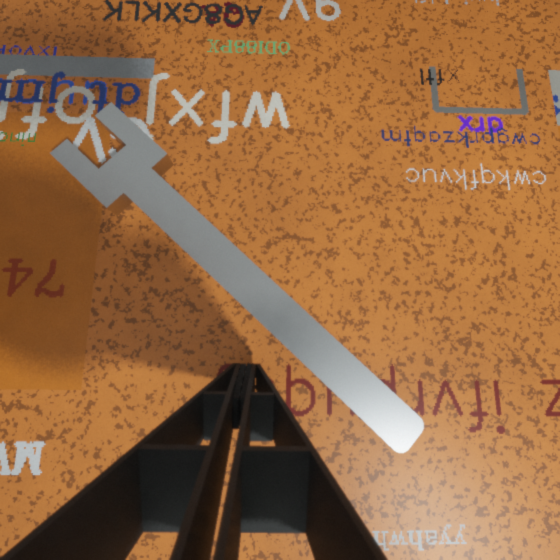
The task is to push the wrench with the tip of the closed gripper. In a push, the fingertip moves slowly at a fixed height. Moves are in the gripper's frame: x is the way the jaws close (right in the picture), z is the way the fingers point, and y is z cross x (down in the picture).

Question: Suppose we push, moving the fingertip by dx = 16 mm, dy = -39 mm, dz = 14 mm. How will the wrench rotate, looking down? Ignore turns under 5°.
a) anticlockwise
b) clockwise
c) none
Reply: a

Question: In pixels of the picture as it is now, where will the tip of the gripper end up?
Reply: (286, 278)

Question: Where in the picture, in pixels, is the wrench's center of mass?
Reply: (221, 260)

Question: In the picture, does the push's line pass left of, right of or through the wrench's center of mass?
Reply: Right of it
